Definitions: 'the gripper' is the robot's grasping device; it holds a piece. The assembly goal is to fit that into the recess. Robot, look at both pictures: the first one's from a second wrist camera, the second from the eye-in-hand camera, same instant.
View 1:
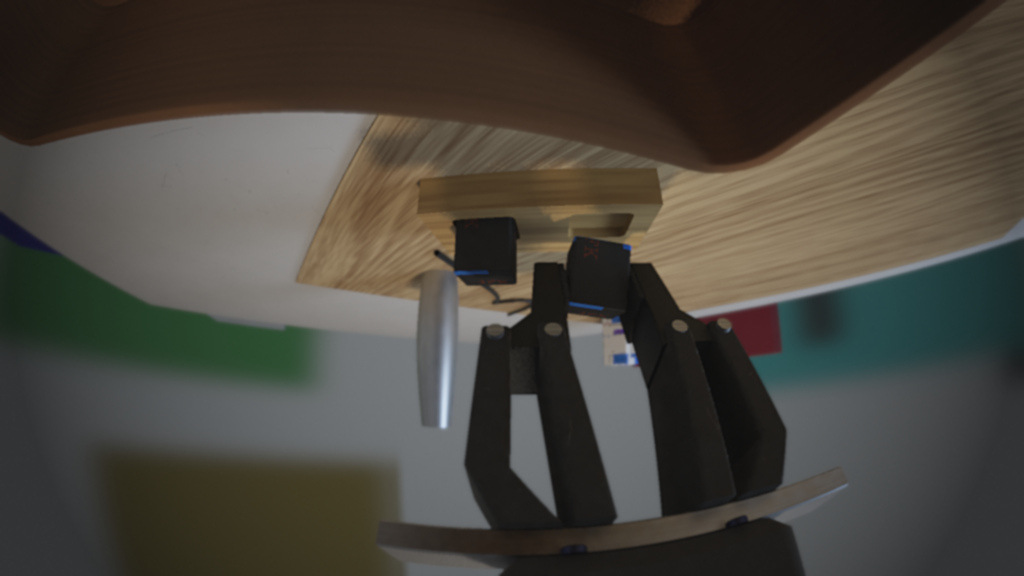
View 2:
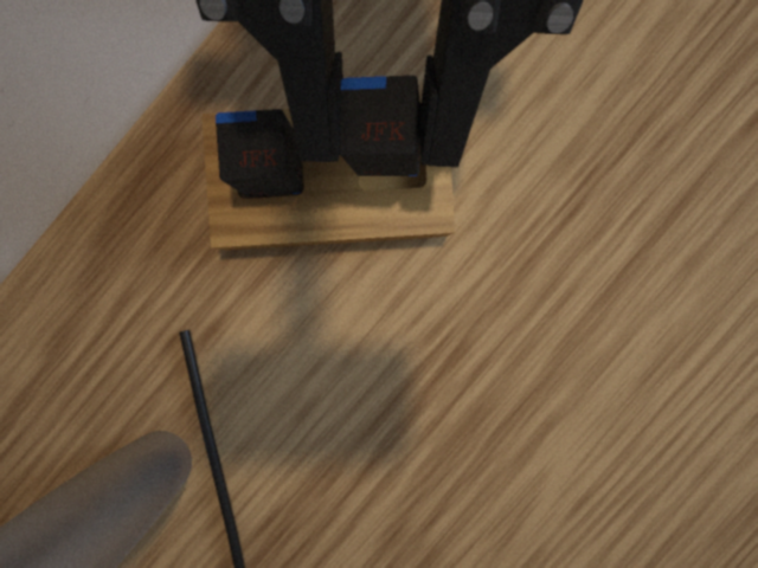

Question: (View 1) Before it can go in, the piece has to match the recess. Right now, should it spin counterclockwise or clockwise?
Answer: counterclockwise

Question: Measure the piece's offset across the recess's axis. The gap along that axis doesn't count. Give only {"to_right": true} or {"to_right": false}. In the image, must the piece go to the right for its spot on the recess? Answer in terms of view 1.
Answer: {"to_right": true}

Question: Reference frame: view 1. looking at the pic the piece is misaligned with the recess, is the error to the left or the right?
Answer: to the left

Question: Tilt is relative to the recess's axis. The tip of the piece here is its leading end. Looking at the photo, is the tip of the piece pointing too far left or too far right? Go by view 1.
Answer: It's pointing too far right.

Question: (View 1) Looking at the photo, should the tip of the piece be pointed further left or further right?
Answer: It should be pointed further left.

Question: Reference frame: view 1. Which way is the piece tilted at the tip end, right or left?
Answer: Right

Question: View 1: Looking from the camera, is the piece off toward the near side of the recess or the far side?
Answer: Near side

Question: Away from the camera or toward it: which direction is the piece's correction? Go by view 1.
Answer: Away from the camera.
